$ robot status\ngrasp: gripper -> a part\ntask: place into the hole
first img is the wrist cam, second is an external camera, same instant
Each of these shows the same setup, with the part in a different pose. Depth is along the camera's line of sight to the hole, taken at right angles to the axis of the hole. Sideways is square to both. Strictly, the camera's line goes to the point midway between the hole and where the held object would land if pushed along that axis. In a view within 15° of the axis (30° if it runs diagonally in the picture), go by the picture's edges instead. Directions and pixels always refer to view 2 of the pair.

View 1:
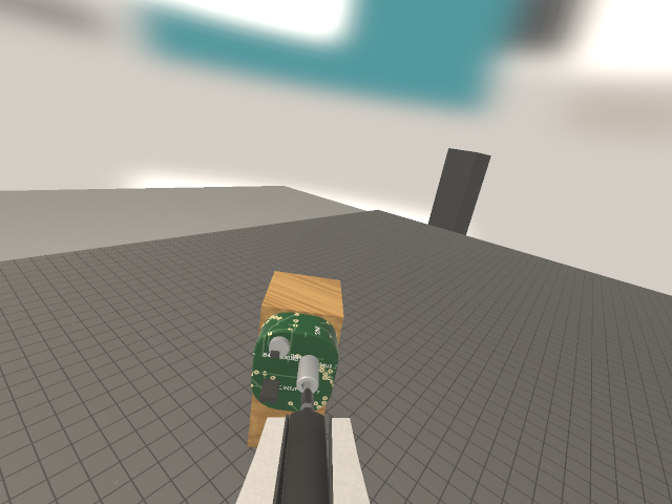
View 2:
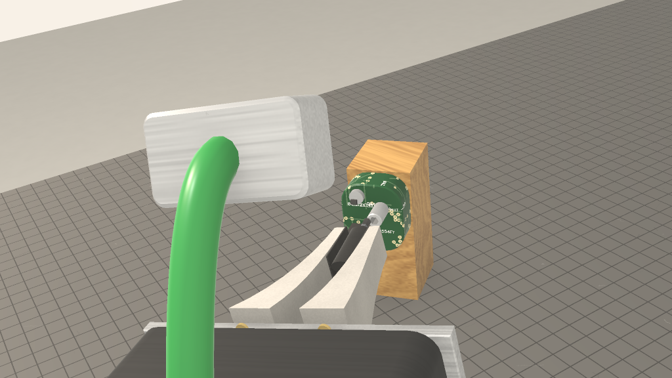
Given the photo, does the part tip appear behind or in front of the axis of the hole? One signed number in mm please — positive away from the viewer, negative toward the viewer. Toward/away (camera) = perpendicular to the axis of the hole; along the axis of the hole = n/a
-4.2
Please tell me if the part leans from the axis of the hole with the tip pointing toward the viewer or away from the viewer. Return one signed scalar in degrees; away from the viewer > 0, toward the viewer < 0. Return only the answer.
1
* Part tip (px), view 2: (368, 219)
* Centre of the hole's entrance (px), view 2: (374, 220)

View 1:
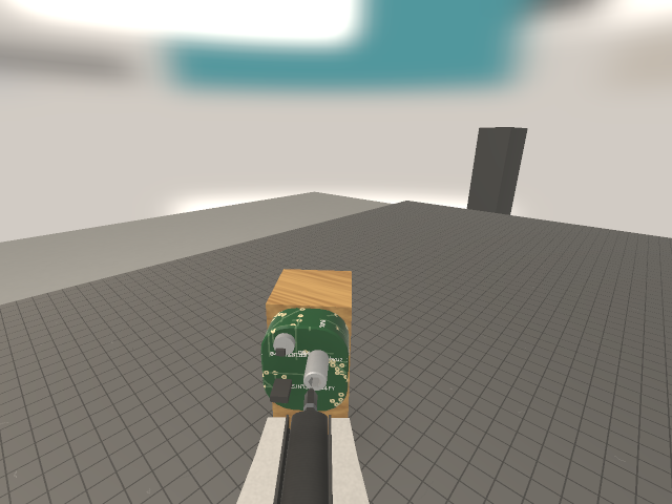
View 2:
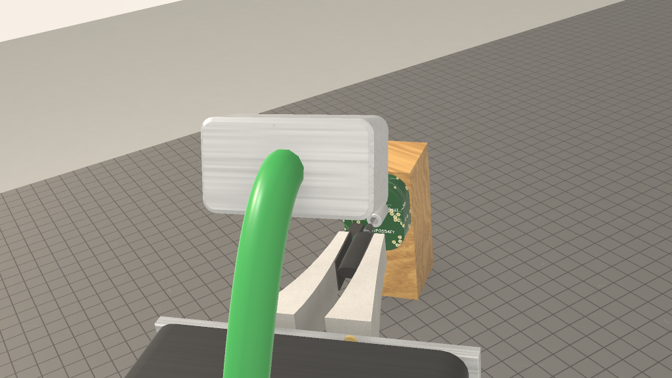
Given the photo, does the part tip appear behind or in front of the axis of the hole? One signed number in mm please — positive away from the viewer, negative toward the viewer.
1.0
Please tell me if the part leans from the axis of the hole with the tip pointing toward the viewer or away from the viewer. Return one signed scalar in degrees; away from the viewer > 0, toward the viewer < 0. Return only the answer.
2
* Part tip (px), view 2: (370, 225)
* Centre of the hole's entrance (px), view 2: (374, 220)
